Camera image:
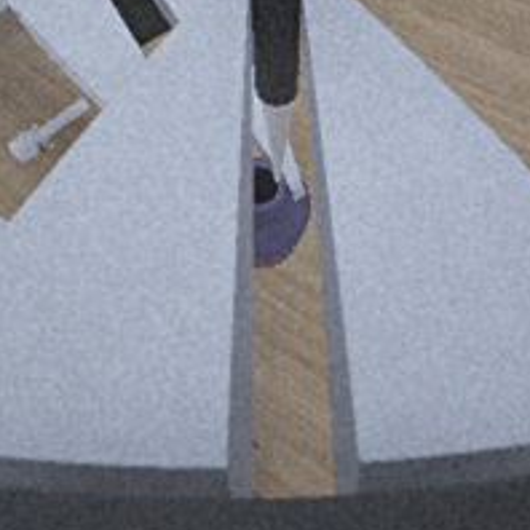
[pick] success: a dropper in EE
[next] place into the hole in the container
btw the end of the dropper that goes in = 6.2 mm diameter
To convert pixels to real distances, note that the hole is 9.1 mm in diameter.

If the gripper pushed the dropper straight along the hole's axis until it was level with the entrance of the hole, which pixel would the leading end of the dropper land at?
(277, 189)
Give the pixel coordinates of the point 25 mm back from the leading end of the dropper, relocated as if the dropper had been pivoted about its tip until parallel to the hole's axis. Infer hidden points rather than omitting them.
(280, 158)
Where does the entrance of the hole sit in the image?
(259, 185)
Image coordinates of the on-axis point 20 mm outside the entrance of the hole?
(258, 171)
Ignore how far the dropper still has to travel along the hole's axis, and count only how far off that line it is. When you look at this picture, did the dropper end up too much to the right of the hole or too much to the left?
right
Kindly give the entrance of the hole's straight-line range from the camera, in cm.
18.8 cm
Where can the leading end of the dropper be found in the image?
(278, 179)
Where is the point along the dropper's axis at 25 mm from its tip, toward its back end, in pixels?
(277, 115)
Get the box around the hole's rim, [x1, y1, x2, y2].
[239, 166, 278, 204]
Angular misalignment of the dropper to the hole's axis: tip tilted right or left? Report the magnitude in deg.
1 deg right
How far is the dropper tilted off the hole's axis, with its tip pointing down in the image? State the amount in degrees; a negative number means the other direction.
20
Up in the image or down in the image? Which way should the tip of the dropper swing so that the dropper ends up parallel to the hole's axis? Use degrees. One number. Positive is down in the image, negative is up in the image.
-20
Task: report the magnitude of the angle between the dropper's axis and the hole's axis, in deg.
20
